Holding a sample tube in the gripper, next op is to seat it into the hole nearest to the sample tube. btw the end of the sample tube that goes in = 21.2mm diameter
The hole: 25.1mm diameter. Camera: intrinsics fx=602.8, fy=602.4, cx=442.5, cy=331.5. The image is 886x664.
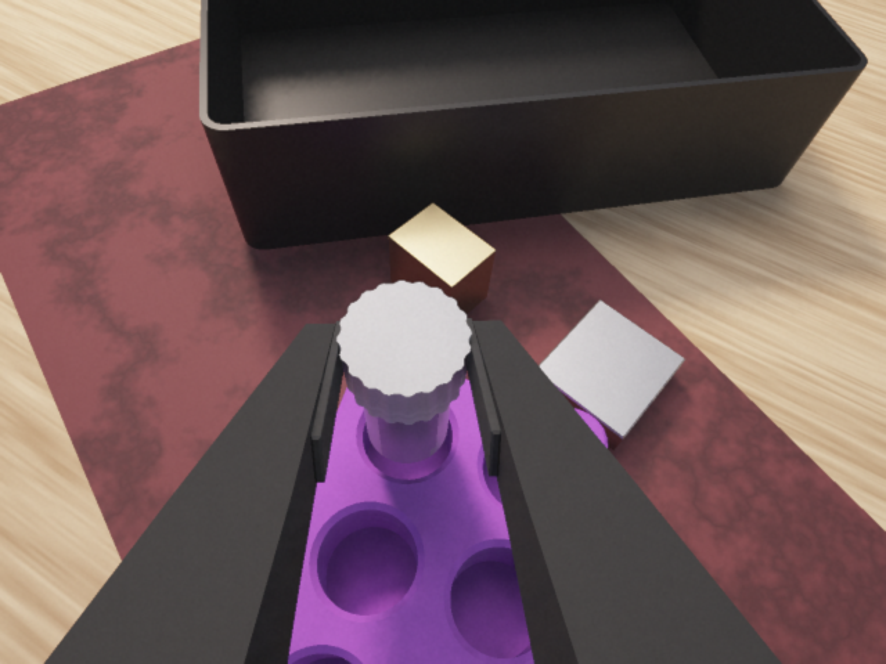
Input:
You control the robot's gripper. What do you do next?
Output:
It's lined up and straight, so push it straight in.
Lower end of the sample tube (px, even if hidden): (407, 425)
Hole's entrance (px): (407, 433)
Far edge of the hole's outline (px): (407, 392)
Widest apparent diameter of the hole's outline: 91 px
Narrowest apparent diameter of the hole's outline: 85 px
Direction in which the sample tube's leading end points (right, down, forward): [-0.04, 0.51, 0.86]
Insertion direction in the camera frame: [-0.04, 0.51, 0.86]
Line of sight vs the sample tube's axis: 22 degrees
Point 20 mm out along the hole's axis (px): (407, 403)
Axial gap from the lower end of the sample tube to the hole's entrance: 7 mm
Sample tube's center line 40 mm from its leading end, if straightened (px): (406, 353)
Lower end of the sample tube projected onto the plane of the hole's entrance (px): (407, 435)
